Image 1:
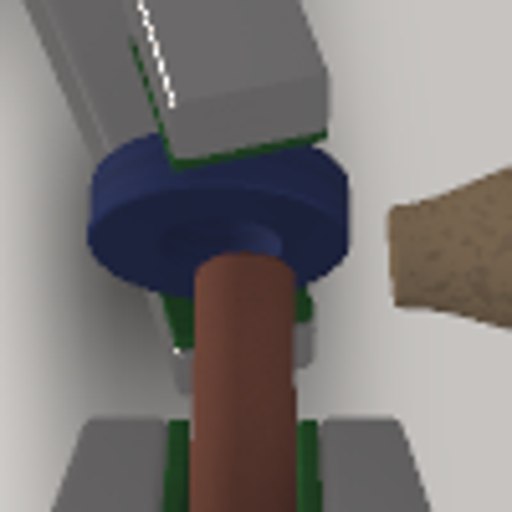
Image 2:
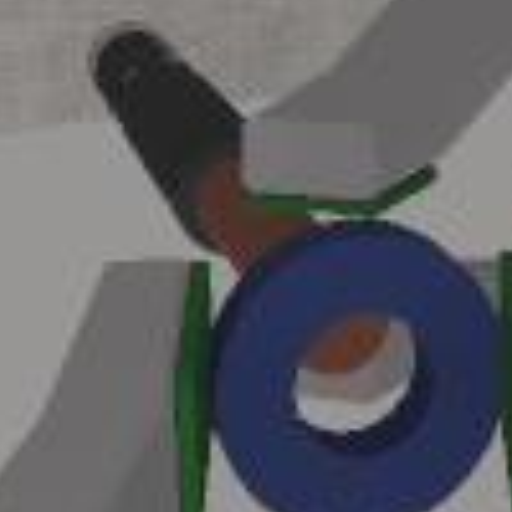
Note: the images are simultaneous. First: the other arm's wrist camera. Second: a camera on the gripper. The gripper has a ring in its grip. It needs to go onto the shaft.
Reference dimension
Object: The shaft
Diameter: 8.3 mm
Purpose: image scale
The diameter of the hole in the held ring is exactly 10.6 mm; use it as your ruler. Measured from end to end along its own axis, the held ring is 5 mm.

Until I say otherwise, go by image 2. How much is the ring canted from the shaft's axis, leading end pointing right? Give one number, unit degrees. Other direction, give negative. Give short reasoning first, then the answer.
Leading end at (348,362)
10 mm back along its center line: (381,406)
If it were straight, that would be at (381,406)
The difference has a component of 0.0 px right
At about 13.72 px/mm, that's 0.0 / 13.72 = 0.0 mm
Its back end leans asin(0.0 / 10) = 0° that way
Answer: 0
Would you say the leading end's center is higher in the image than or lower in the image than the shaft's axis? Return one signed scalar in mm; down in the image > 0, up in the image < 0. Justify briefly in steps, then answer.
Leading end at (348,362), shaft at (338,325)
Gap along the axis ≈ 2.1 mm
Pushed straight on, it lands at (341,353)
Its miss has a component of 28.9 px down in the image
Scale that way ≈ 12.89 px/mm
Offset = 28.9 / 12.89 = 2.2 mm
Answer: +2.2
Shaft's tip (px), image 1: (245,271)
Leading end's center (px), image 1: (219,246)
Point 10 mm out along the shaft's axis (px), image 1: (247,164)
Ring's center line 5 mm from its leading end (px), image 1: (220,193)
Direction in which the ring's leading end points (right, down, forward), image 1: [0.01, 0.82, -0.58]
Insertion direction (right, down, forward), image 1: [0.01, 0.82, -0.58]
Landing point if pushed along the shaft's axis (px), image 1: (218,269)
